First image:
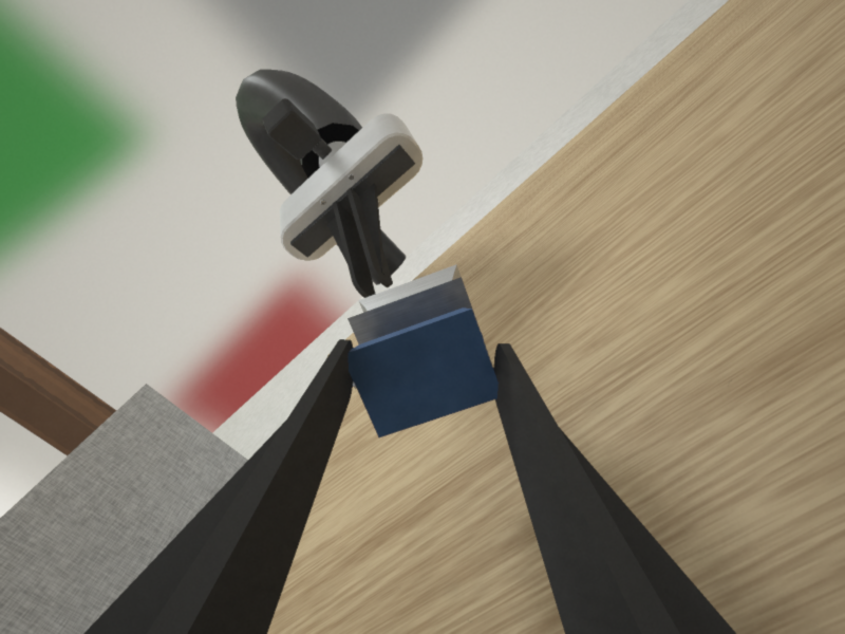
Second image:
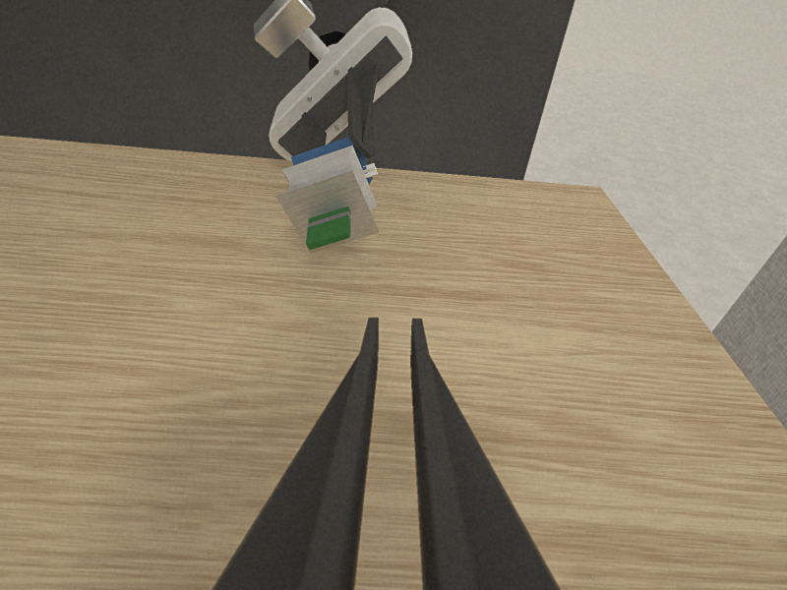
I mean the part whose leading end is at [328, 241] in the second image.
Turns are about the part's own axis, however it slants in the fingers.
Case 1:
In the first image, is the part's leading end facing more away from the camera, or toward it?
away
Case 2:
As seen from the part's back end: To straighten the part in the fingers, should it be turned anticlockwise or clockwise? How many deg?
22° clockwise
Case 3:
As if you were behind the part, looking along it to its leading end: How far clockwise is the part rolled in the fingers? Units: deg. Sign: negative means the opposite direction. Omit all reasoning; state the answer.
-22
